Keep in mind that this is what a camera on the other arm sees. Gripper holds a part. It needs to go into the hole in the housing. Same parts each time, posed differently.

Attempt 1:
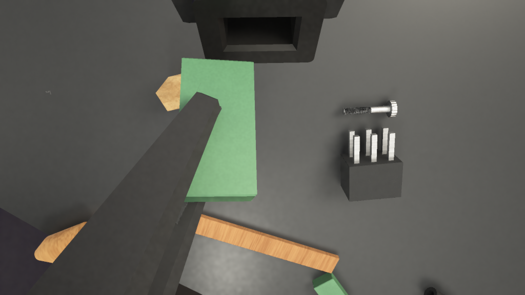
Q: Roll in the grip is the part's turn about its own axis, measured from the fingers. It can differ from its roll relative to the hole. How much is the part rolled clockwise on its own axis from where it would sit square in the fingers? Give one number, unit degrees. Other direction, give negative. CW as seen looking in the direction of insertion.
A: 8
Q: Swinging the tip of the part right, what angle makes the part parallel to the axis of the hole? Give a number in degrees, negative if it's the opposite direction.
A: 1
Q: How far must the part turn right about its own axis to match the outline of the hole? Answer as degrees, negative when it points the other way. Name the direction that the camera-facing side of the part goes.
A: -8
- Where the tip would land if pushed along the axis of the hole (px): (219, 35)

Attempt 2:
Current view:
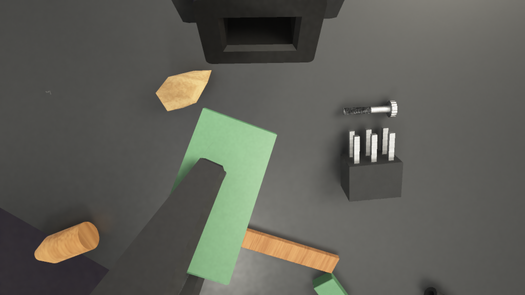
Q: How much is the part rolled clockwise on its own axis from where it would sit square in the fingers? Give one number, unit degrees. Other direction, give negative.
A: 13
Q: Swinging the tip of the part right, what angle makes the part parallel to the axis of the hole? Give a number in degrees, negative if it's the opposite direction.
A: -19
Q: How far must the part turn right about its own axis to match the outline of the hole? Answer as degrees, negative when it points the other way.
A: -11
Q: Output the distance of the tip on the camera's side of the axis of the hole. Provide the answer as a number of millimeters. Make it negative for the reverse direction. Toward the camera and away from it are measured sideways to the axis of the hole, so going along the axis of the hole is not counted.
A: 1.3
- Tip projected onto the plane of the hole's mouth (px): (239, 32)

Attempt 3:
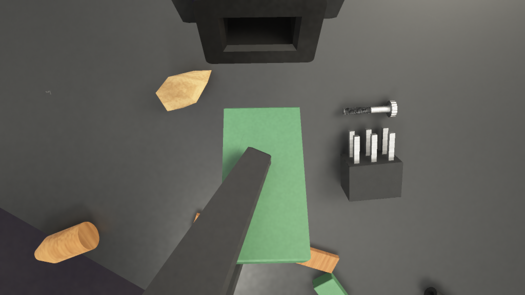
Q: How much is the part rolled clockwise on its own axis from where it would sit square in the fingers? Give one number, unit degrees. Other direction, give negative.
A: 0
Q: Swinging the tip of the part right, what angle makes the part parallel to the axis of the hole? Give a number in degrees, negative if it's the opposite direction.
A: 0
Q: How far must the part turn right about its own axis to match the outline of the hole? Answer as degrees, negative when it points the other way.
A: 0
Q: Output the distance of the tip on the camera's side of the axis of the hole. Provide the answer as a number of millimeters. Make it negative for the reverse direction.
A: 0.0
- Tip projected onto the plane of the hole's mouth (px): (259, 35)

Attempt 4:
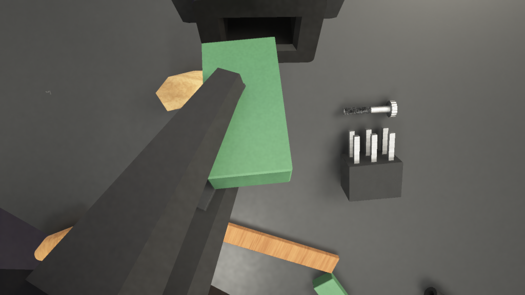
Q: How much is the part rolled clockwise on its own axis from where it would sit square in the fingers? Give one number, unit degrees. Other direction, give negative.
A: 8
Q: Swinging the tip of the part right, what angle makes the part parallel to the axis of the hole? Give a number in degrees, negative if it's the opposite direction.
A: 4
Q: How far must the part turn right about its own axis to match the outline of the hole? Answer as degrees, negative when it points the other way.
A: 2
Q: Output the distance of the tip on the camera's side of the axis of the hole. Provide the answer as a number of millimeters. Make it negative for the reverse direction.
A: 4.2
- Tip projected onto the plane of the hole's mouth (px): (239, 24)

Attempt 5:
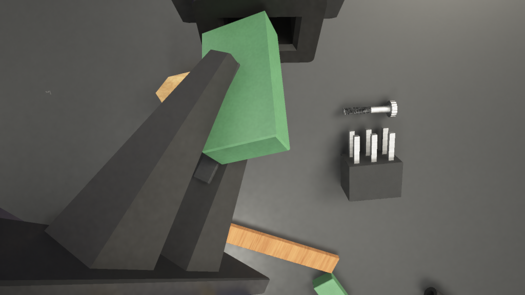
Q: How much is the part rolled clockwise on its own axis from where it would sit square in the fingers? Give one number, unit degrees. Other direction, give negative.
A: 0
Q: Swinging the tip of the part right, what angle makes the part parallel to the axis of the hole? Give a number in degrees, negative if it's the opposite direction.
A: 3
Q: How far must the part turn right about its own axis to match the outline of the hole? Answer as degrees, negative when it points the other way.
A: 22
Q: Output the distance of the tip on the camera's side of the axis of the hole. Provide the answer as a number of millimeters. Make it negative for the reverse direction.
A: 3.1
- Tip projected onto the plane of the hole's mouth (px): (240, 27)

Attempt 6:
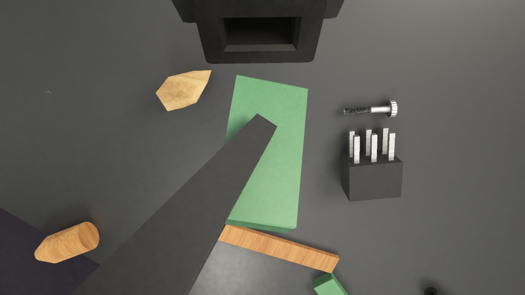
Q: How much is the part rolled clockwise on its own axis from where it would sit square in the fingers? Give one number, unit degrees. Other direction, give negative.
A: 0
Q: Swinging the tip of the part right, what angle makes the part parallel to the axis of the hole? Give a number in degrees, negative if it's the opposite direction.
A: -8
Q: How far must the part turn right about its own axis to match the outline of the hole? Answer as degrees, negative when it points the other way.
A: -9
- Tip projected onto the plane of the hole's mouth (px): (267, 35)

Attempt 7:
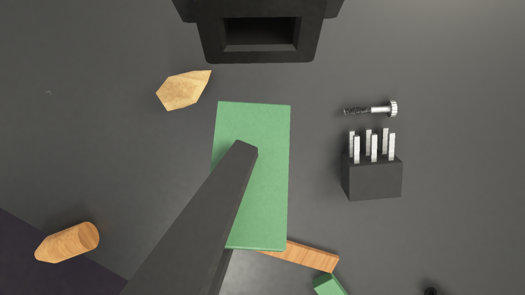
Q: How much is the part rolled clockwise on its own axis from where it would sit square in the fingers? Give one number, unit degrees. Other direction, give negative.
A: 0
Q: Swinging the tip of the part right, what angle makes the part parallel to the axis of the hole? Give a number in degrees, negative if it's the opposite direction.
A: -4
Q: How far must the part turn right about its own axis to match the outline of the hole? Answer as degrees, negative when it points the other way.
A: -1
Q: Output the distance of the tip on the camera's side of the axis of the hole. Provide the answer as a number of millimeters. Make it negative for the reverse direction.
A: -2.6
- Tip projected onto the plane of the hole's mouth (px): (253, 41)

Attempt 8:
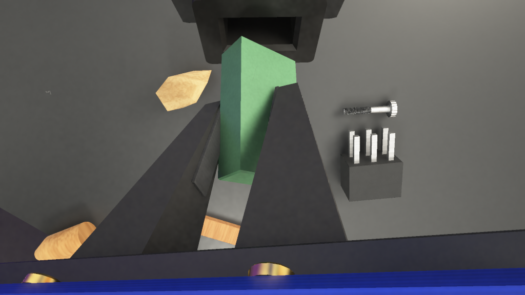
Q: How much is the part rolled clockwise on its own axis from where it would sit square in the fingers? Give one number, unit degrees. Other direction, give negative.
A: -31
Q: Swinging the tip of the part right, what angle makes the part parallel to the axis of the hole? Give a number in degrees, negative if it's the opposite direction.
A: 0
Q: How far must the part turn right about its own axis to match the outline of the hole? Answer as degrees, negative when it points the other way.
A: -37
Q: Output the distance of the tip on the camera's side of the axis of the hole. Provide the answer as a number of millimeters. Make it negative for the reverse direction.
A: 0.0
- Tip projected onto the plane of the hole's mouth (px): (258, 35)
